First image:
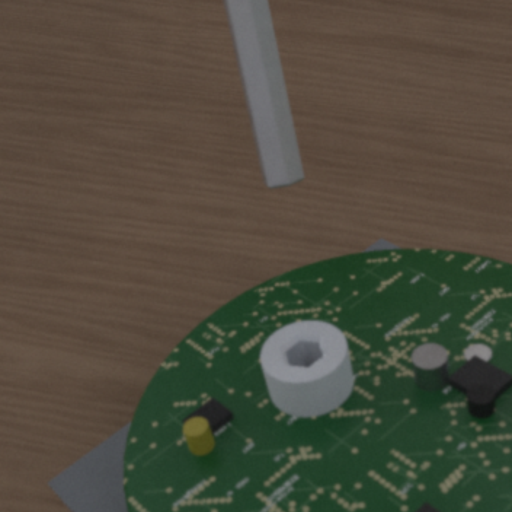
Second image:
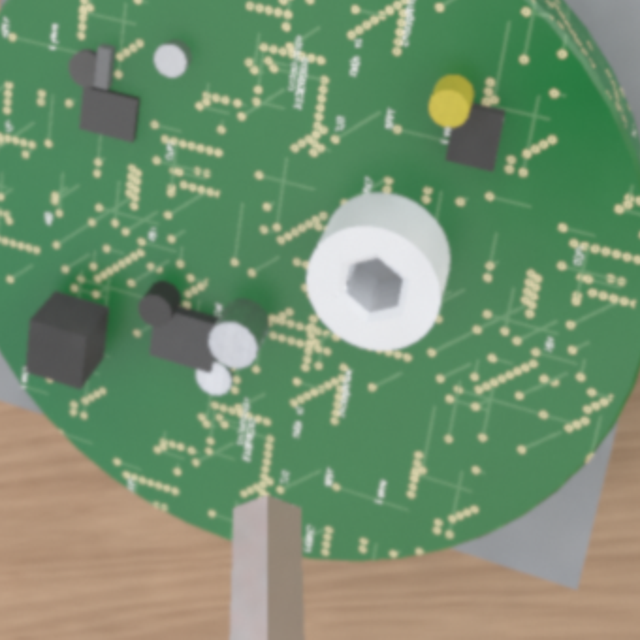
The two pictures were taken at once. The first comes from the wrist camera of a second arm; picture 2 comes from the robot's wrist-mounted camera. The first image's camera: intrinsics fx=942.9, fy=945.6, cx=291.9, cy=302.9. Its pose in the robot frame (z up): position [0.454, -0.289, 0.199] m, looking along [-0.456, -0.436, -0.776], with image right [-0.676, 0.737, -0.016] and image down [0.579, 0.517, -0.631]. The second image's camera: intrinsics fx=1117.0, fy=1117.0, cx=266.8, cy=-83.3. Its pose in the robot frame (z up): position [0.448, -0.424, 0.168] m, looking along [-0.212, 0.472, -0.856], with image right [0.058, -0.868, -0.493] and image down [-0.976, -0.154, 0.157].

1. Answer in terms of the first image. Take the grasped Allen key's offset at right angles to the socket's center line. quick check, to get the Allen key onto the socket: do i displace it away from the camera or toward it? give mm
away from the camera, 0.6 mm
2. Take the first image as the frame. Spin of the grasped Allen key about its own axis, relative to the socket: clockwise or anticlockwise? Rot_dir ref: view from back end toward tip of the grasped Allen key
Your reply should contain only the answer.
anticlockwise
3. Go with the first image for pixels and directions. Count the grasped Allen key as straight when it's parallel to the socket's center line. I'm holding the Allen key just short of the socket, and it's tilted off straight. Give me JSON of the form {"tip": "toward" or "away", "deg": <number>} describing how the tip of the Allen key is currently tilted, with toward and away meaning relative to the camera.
{"tip": "toward", "deg": 22}
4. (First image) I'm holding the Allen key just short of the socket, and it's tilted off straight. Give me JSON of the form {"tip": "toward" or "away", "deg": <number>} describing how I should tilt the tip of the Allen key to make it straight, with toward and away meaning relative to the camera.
{"tip": "away", "deg": 22}
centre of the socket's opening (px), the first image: (303, 350)
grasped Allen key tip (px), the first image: (284, 183)
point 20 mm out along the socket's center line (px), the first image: (287, 280)
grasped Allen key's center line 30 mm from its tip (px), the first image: (249, 18)
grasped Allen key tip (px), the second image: (267, 516)
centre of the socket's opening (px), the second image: (372, 289)
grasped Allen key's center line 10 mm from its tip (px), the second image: (267, 611)
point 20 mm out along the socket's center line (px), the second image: (341, 372)
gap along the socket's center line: 43.1 mm
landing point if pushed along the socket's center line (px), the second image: (352, 300)
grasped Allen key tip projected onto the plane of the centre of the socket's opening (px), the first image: (320, 348)
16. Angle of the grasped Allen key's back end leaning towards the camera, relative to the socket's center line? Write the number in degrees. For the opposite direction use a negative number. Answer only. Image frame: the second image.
-10
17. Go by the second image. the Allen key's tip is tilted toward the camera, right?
yes
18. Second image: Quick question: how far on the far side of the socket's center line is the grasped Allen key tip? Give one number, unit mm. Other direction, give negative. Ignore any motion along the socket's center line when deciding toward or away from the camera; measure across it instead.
3.1
